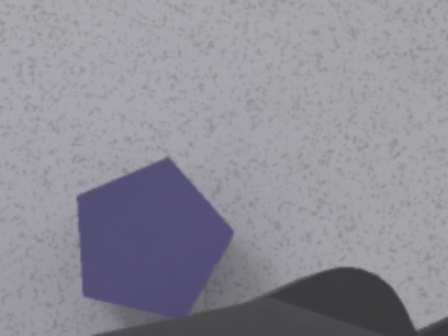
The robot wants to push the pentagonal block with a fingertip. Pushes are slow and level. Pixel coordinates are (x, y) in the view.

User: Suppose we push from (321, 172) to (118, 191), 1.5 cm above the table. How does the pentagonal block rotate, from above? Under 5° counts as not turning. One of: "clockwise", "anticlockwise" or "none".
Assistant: anticlockwise
